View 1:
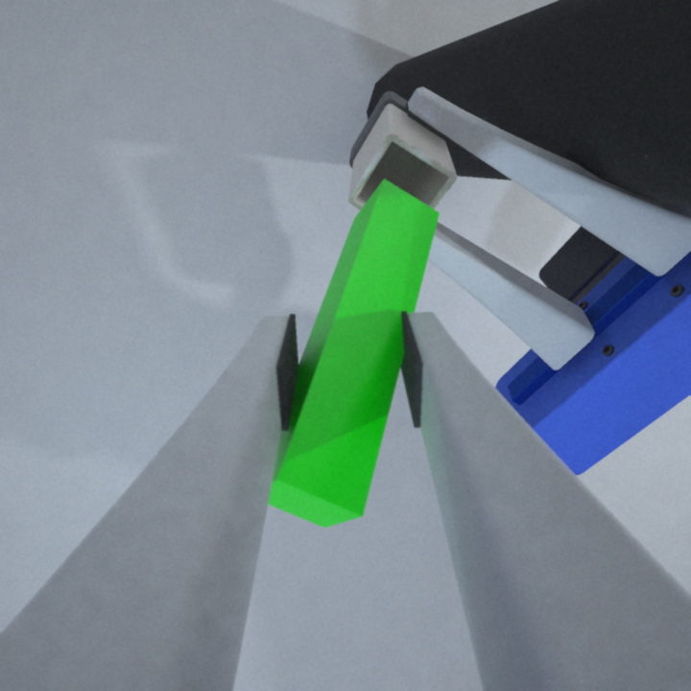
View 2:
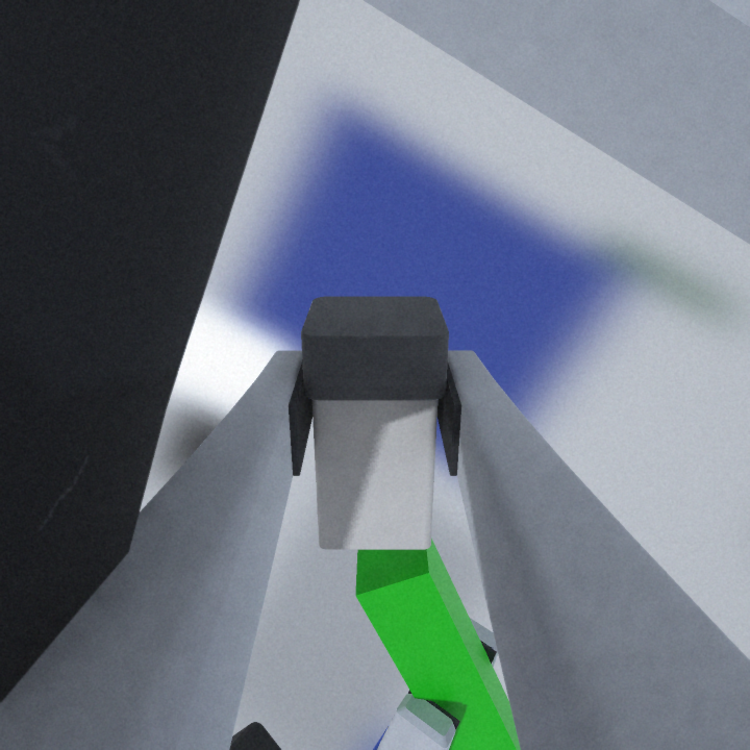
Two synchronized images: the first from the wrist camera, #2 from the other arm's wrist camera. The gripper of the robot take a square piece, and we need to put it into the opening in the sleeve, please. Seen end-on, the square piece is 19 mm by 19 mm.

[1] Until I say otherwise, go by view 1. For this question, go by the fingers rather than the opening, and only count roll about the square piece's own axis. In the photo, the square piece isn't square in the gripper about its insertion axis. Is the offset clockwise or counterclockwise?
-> Clockwise
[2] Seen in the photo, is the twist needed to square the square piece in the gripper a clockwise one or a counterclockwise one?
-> It's a counterclockwise twist.
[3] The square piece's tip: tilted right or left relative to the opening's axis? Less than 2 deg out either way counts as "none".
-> right
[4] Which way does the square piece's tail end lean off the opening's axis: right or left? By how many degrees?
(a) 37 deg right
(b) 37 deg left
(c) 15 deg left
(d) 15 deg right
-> c
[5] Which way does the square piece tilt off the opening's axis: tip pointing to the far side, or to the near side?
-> near side
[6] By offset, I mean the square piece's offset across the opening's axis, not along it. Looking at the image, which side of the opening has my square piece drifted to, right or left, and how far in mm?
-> Left, 2.5 mm
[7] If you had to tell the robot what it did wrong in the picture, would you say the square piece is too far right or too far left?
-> I'd say it's too far left.
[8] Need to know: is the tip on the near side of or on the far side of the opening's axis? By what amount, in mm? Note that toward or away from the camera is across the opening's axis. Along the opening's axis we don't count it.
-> far side, 3.3 mm
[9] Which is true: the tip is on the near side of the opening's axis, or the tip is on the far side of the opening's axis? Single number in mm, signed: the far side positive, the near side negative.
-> 3.3
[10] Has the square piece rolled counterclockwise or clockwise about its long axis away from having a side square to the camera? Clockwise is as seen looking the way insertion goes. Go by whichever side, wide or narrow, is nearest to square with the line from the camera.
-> clockwise
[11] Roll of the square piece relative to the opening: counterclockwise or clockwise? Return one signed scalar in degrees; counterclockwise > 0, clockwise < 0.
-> 1
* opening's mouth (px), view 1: x=401, y=189
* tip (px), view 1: x=395, y=215
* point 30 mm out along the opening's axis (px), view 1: x=405, y=229
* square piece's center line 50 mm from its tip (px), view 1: x=352, y=350
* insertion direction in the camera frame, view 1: [0.05, -0.60, 0.80]
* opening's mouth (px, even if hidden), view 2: x=375, y=515
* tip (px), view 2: x=391, y=556
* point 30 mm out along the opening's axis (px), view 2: x=375, y=608
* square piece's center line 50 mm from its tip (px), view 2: x=456, y=680
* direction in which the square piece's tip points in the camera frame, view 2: [-0.39, -0.84, -0.38]
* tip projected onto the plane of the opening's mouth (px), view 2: x=391, y=515
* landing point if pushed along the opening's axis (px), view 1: x=394, y=200
